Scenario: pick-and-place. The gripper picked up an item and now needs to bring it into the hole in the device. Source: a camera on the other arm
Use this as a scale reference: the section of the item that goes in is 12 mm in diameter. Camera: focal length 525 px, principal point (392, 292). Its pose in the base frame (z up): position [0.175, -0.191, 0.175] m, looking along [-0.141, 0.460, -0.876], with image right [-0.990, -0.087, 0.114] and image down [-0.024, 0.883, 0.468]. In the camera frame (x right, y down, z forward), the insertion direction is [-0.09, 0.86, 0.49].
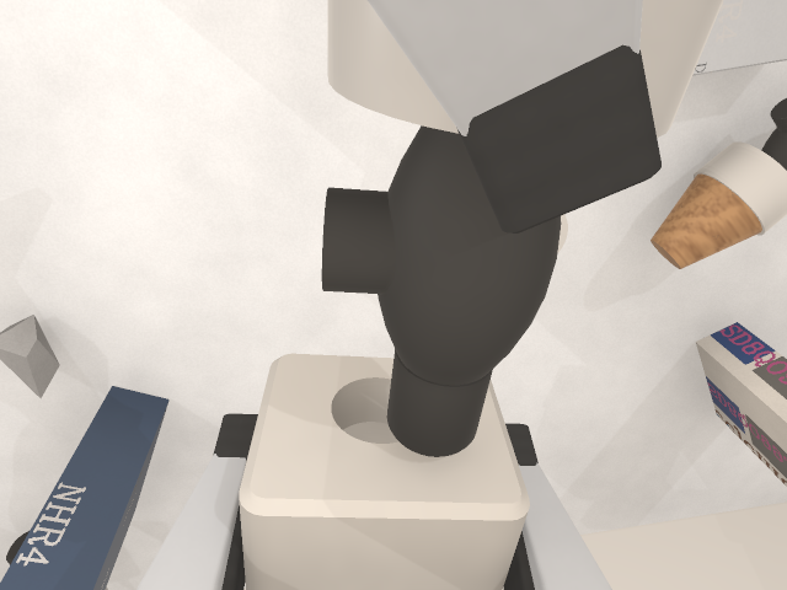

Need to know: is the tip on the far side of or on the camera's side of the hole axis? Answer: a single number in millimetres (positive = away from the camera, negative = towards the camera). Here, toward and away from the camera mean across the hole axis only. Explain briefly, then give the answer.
Tip at (431, 422), hole at (379, 408)
Gap along the axis ≈ 2.7 mm
Pushed straight in, it lands at (428, 437)
Its miss has a component of 21.3 px towards the camera
Scale that way ≈ 5.06 px/mm
Offset = 21.3 / 5.06 = 4.2 mm
Final answer: -4.2
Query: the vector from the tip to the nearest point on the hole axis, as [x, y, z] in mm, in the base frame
[6.3, -0.2, -5.7]
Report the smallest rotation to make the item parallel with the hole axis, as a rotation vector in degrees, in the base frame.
[4, 0, 0]
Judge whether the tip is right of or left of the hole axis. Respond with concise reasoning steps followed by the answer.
Tip at (431, 422), hole at (379, 408)
Gap along the axis ≈ 2.7 mm
Pushed straight in, it lands at (428, 437)
Its miss has a component of 53.1 px right
Scale that way ≈ 7.19 px/mm
Offset = 53.1 / 7.19 = 7.4 mm
Final answer: Right
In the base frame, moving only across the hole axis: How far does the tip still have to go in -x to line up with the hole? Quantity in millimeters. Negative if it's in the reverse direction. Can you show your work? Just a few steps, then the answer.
Move right ≈ -7.4 mm, along [-0.97, 0.01, 0.22]
Move away from the camera ≈ 4.2 mm, along [-0.22, -0.04, -0.97]
x: -7.4 × -0.97 + 4.2 × -0.22 = 6.3 mm
Final answer: -6.3
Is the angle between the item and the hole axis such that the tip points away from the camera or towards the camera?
Away
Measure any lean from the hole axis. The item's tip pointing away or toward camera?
away
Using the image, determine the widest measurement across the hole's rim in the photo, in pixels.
95 px
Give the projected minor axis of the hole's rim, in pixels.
66 px
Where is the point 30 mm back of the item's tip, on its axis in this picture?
(470, 217)
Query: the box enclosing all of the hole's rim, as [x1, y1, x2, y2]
[331, 377, 426, 443]
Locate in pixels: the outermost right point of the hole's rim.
(426, 415)
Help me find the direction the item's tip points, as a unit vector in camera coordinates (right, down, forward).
[-0.09, 0.83, 0.55]
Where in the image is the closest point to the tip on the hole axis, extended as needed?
(380, 393)
